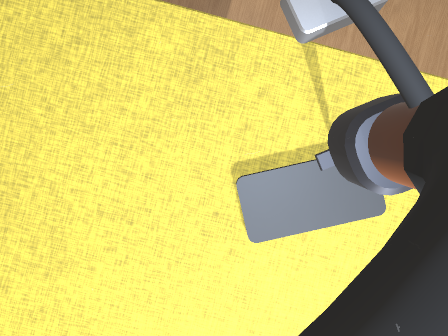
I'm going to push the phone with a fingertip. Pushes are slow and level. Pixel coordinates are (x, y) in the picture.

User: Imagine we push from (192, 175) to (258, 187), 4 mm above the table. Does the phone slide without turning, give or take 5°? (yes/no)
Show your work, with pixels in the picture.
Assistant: In the picture, it goes mostly right.
The center of mass is at (310, 195).
The push's line passes through the center of mass.
Pushing right, through the center of mass, slides it with almost no turn.
Answer: yes
